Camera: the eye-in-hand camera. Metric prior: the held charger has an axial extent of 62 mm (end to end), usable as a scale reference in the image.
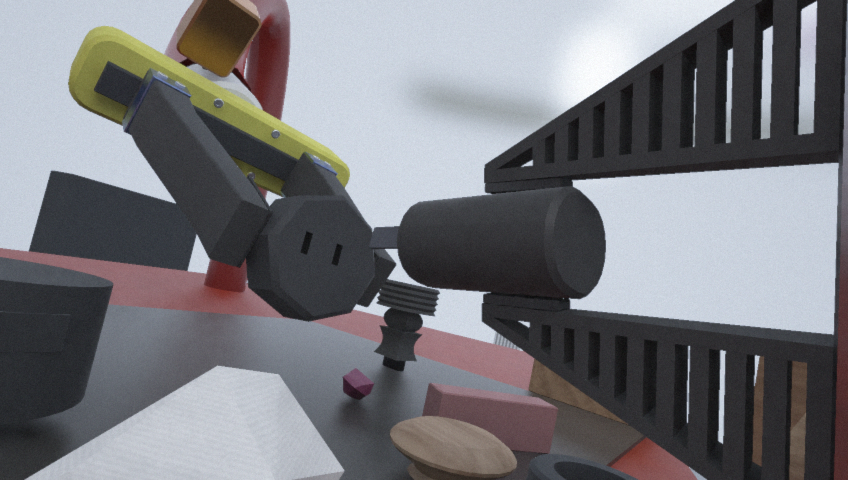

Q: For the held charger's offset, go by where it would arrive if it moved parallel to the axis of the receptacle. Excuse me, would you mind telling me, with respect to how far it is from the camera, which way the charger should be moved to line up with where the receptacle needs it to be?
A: Nearer the camera

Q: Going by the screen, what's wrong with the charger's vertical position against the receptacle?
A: It's high

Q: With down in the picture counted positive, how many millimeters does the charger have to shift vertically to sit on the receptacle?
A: 1 mm

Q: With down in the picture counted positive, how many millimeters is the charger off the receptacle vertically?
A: -1 mm

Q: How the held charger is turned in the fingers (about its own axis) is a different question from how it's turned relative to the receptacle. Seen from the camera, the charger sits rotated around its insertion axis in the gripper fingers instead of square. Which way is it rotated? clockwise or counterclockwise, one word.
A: clockwise

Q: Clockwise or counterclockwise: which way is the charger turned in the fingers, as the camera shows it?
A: clockwise
